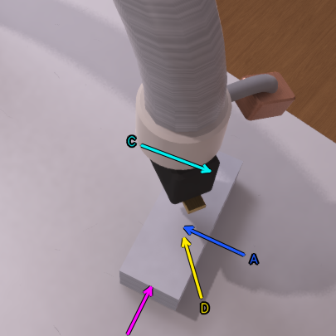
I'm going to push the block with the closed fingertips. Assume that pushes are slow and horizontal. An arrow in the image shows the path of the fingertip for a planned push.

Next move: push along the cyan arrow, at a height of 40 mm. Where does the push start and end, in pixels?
From [141, 145] to [209, 171]

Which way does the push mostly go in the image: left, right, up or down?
right

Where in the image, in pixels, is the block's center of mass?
[182, 221]

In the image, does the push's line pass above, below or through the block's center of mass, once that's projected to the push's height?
Above it

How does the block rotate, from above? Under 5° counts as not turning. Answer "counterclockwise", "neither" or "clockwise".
clockwise
